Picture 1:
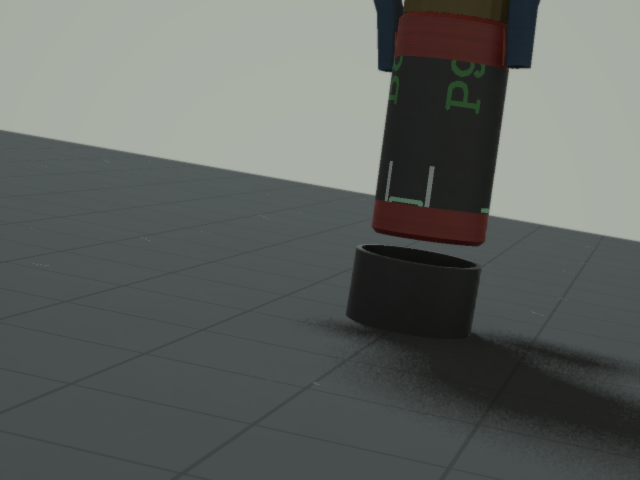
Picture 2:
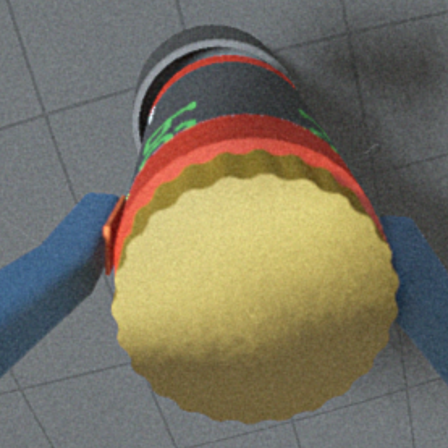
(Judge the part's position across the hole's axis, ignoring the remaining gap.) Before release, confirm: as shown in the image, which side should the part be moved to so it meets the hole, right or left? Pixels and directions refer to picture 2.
Left

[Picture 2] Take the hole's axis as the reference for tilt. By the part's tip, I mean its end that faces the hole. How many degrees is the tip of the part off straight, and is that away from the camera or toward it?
2.7°, away from the camera

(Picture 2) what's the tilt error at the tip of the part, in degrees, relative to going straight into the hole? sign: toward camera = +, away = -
-2.7°

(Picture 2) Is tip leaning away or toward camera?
away

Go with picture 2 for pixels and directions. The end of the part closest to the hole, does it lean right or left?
It leans right.

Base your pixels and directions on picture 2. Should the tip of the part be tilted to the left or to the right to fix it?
The tip should be tilted to the left.

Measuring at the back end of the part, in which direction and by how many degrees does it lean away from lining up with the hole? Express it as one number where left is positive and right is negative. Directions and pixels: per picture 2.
+2.1°

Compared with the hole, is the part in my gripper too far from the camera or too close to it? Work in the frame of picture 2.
It's too far from the camera.

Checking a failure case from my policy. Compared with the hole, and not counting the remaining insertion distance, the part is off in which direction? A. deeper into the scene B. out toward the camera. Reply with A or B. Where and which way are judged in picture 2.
A
